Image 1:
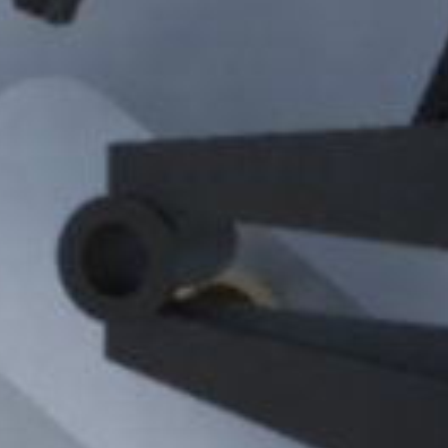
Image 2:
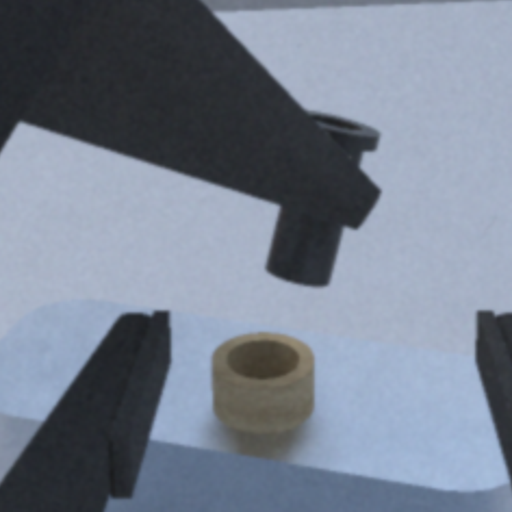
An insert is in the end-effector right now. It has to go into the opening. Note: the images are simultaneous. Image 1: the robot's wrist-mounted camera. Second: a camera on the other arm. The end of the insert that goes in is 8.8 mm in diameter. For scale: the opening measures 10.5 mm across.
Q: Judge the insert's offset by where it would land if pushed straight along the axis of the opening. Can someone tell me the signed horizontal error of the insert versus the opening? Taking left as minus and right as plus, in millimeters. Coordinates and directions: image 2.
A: +4.8 mm
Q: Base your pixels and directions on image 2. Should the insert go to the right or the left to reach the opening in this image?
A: The left
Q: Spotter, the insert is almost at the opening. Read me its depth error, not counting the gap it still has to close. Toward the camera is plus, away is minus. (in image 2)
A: +8.3 mm
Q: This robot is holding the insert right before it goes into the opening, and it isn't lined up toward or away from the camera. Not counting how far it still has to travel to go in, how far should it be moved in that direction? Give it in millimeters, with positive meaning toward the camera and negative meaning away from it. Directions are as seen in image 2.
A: -8.3 mm
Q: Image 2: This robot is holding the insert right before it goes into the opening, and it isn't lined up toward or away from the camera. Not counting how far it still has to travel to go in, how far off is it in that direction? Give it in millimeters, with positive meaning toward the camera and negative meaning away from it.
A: +8.3 mm
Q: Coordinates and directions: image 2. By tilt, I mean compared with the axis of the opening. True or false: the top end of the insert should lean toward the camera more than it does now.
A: True
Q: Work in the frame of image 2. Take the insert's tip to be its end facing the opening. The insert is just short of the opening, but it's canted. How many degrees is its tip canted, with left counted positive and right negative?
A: +14°
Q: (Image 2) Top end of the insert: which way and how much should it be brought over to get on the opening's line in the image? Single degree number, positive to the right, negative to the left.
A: -14°
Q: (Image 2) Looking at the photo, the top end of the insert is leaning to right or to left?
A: right
